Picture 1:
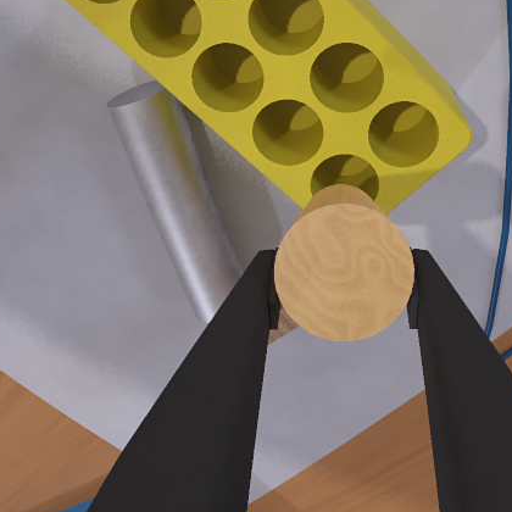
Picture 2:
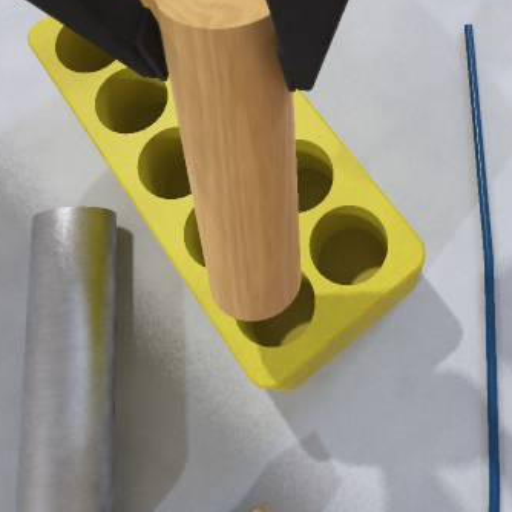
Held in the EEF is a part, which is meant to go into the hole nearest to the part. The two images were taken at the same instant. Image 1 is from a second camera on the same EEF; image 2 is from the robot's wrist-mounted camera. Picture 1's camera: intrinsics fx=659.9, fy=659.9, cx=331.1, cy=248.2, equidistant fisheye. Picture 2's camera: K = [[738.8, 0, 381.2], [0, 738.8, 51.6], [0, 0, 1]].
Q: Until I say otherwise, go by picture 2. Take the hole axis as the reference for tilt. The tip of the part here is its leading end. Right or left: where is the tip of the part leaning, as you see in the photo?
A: left

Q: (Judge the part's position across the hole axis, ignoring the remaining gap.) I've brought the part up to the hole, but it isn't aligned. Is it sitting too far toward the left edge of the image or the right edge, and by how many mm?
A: The left edge, 0.9 mm

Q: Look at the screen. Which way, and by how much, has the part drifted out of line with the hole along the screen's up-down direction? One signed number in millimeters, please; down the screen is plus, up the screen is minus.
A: -2.5 mm

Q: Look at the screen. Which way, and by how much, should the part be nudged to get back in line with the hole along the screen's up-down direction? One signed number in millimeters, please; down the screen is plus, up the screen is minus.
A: +2.5 mm

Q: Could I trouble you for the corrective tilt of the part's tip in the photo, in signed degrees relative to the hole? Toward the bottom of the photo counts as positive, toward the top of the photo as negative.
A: -24°
